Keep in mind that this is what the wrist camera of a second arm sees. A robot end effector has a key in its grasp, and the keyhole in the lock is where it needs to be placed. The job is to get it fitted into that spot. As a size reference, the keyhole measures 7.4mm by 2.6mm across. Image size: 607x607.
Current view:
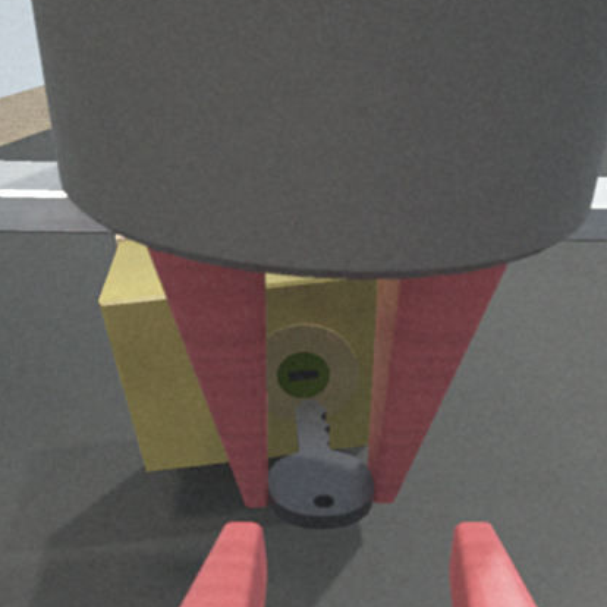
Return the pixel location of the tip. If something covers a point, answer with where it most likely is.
(310, 404)

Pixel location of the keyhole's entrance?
(303, 375)

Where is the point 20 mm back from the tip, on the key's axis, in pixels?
(316, 456)

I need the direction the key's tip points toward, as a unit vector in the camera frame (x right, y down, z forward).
[-0.12, -0.58, 0.80]

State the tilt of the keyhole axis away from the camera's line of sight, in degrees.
30

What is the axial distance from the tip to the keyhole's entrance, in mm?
17.5

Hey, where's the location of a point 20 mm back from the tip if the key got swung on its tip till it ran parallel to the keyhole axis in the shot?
(316, 456)

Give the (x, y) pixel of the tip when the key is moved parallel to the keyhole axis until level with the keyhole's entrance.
(305, 366)

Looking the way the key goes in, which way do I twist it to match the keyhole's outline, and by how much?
Counterclockwise, 7°

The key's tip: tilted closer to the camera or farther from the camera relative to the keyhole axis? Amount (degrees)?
0°

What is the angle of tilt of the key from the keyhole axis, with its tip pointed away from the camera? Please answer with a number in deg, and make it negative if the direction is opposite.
0

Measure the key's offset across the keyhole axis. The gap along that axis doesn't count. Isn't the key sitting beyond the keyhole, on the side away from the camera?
No

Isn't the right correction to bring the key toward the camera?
No
